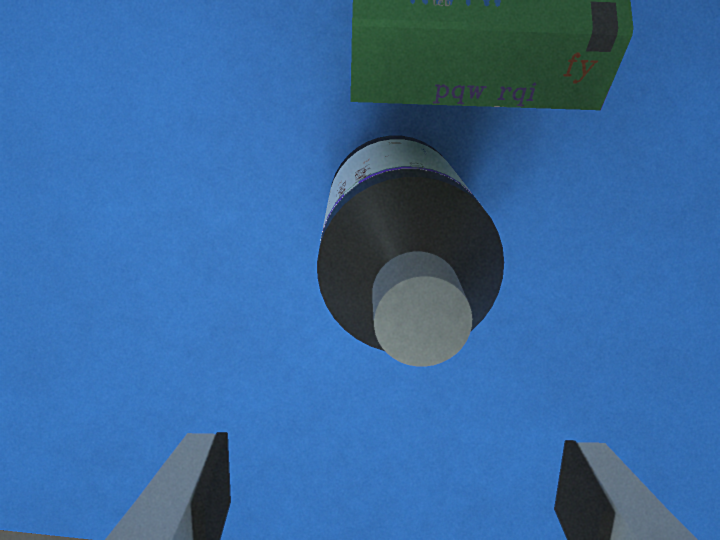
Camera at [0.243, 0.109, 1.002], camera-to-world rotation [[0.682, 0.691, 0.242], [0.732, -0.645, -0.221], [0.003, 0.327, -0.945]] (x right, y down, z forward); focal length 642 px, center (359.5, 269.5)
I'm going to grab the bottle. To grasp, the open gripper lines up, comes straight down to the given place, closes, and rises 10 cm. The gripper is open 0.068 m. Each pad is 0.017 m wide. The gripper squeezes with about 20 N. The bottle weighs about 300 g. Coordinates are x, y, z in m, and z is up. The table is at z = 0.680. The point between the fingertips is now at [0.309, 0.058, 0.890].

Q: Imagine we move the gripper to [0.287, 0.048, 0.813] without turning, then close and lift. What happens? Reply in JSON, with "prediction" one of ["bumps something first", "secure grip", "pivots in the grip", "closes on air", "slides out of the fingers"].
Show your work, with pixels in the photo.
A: Open fingertips: [203, 289] and [418, 295]
Their height above the table: 0.133 m
Way in: a finger hits the bottle at [433, 295].
Answer: {"prediction": "bumps something first"}
